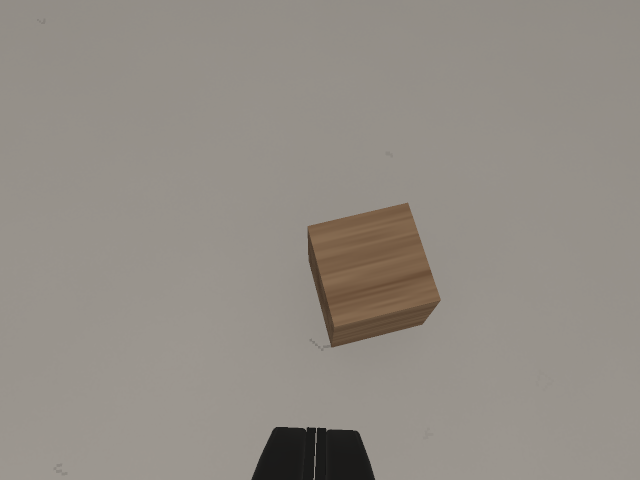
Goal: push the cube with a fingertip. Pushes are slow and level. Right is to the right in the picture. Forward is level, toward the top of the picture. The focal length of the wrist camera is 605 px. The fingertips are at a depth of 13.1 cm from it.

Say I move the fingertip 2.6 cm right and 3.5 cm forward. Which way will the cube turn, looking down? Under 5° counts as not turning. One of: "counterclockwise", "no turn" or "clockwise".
counterclockwise
